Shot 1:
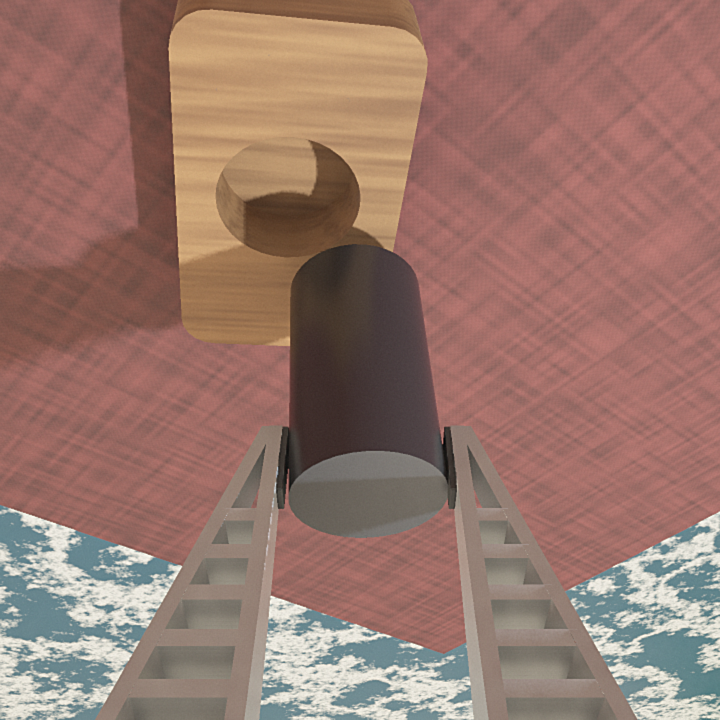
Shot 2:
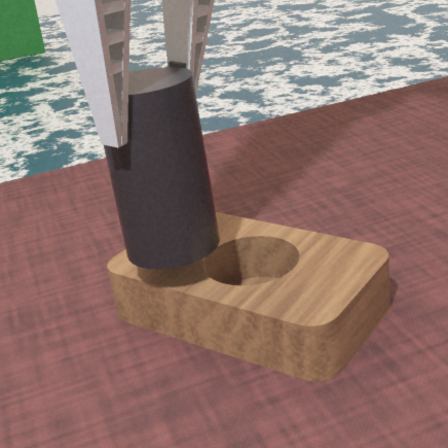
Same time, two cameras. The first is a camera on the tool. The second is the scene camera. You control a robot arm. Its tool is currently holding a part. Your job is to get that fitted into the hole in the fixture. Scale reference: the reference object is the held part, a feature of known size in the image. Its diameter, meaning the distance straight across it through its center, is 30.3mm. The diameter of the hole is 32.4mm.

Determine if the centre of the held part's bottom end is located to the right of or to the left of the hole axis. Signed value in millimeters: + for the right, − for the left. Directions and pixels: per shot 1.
14.0
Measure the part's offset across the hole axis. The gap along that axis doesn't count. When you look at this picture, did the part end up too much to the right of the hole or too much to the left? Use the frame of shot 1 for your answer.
right
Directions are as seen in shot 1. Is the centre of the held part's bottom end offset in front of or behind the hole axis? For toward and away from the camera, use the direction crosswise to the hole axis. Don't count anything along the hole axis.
Behind
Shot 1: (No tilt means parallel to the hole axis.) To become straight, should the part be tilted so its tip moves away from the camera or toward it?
It should be tilted so its tip moves away from the camera.
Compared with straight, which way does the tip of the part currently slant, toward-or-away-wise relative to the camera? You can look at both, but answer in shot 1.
Toward the camera
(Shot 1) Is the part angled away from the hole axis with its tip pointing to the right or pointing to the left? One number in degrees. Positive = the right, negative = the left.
1
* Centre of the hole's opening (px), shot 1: (288, 200)
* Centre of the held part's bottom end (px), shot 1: (354, 293)
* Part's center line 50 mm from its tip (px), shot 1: (367, 473)
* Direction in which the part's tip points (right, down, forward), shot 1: [-0.06, -0.74, 0.67]
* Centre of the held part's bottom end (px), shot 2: (173, 246)
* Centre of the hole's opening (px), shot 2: (251, 259)
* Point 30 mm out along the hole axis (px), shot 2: (240, 177)
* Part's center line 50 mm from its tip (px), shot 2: (145, 98)
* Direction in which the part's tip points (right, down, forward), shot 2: [0.13, 0.93, 0.35]
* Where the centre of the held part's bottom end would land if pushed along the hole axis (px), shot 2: (178, 272)
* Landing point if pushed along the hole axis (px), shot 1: (352, 267)
